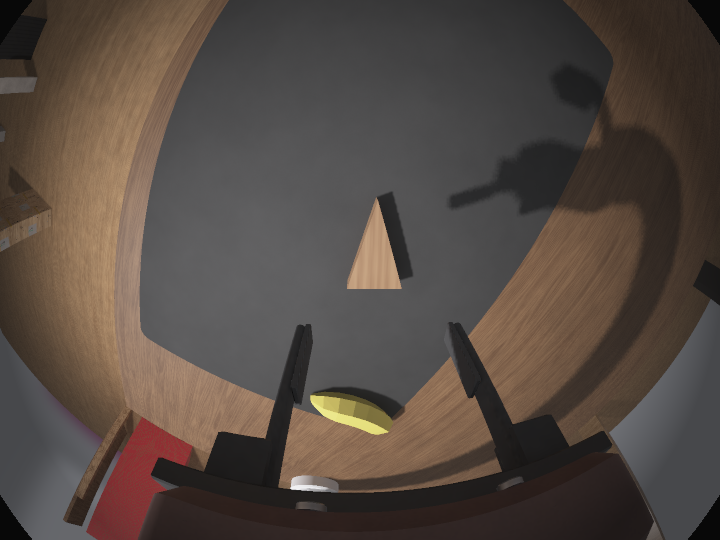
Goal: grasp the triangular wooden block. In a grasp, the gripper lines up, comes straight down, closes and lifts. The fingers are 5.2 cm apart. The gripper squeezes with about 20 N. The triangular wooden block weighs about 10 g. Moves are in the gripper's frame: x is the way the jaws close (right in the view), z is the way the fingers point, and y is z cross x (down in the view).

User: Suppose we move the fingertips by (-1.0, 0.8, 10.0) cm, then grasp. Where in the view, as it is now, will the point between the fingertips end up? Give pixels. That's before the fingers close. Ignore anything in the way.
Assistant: (353, 257)

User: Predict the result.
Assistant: A finger hits the triangular wooden block on the way in.

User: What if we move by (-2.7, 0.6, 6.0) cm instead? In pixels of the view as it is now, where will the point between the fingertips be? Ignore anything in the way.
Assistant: (324, 278)

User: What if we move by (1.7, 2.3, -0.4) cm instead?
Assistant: (417, 378)
